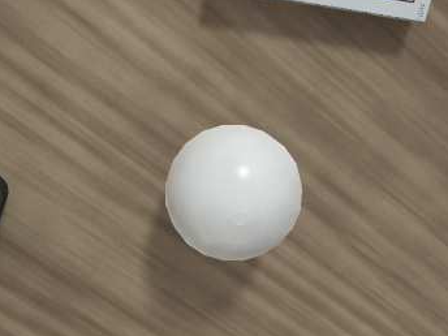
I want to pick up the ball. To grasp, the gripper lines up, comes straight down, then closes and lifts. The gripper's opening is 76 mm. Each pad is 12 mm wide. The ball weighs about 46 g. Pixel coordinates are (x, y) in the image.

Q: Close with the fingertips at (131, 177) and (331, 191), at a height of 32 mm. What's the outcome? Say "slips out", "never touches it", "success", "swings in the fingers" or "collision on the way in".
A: success
